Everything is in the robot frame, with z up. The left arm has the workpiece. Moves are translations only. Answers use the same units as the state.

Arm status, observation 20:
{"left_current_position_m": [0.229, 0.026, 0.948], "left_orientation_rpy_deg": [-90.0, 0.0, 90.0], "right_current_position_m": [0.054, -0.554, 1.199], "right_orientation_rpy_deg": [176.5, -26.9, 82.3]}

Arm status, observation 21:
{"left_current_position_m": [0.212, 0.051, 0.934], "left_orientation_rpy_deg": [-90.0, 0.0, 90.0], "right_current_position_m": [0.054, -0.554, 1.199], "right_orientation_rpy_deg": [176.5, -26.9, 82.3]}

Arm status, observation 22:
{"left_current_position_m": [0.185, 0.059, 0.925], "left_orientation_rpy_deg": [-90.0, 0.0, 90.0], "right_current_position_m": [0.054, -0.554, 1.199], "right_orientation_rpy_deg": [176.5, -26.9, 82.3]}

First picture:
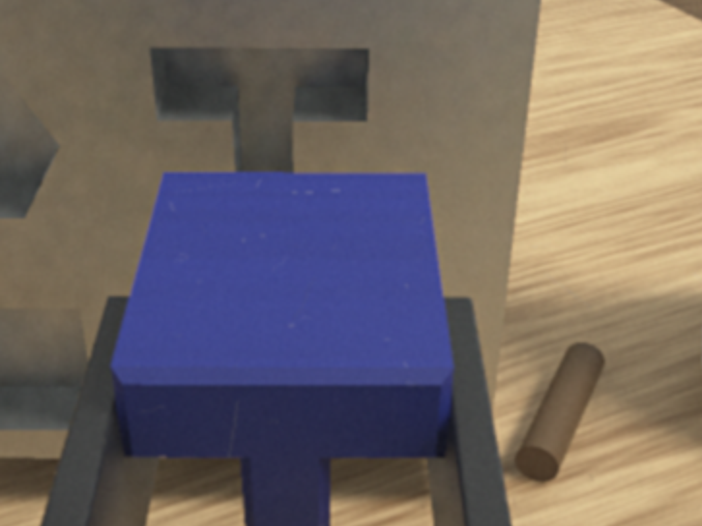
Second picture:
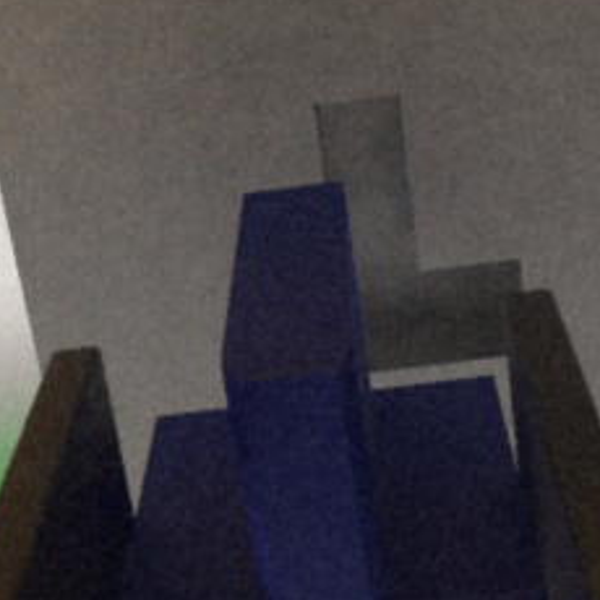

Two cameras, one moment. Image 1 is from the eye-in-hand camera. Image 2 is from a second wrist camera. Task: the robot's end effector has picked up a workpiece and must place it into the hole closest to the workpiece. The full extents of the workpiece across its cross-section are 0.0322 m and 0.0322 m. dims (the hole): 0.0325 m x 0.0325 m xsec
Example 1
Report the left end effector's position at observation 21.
[0.212, 0.051, 0.934]
